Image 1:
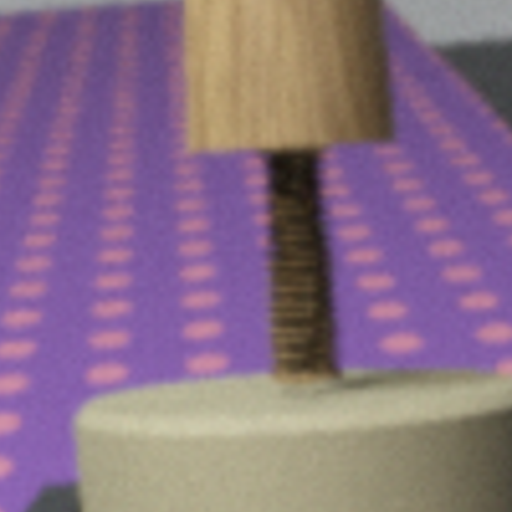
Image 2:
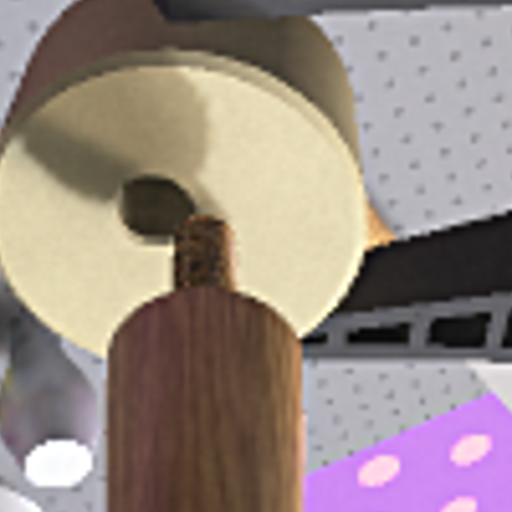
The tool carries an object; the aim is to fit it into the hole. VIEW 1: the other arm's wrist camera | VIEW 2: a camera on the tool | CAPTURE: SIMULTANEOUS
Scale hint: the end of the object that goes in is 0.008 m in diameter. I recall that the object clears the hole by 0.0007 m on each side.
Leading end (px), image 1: (306, 378)
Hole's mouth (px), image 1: (331, 386)
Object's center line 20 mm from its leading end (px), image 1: (294, 182)
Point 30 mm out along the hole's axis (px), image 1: (315, 103)
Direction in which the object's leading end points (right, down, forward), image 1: [0.05, 0.97, 0.23]
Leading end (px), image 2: (204, 239)
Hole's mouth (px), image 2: (153, 211)
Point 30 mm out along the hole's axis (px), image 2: (126, 372)
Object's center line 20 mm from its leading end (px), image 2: (204, 344)
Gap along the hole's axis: 2 mm
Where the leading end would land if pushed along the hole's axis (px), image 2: (205, 232)
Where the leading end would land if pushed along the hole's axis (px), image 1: (307, 393)

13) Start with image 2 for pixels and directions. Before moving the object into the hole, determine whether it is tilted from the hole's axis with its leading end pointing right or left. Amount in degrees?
3° left

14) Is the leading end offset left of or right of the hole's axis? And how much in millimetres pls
7 mm right

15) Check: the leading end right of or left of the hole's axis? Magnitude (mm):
7 mm right

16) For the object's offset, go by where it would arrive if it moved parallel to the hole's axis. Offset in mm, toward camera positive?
-2 mm
